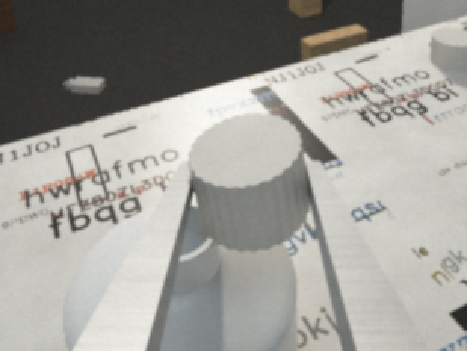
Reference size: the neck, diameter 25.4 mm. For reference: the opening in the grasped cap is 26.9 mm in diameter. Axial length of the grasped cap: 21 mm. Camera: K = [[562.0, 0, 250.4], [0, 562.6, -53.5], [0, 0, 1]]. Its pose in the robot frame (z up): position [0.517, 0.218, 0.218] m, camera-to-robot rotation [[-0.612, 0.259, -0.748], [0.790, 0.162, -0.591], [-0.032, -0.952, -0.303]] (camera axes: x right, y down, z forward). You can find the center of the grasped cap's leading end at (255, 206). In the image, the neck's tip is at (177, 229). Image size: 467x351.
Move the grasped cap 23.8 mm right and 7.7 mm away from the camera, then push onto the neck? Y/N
No. That move goes the wrong way. Tilt the grasped cap's back end 6.6° right, pivoting on its bottom. Move the grasped cap 23.8 mm left and 7.7 mm away from the camera. Then push it straight on.
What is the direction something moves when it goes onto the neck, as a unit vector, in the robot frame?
[0.00, 0.00, -1.00]
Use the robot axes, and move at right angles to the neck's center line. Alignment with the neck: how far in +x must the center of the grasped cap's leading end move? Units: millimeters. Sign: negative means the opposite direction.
+11.0
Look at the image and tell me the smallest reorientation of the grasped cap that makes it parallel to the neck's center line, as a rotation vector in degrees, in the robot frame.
[-6, -4, 0]
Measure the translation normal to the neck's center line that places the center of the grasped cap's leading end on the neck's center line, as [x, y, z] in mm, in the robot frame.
[11.0, -22.4, 0.0]
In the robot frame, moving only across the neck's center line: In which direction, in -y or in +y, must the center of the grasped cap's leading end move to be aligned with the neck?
-y
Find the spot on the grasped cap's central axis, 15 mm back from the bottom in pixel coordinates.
(247, 164)
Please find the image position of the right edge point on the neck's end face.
(216, 225)
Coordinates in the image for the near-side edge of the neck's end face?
(177, 261)
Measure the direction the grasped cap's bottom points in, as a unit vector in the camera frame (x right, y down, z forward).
[0.15, 0.94, 0.29]
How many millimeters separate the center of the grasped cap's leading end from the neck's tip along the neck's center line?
12.5 mm
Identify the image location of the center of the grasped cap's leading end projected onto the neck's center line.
(174, 196)
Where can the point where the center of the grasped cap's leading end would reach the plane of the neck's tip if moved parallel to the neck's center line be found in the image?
(256, 240)
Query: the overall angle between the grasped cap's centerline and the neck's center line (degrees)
6.7
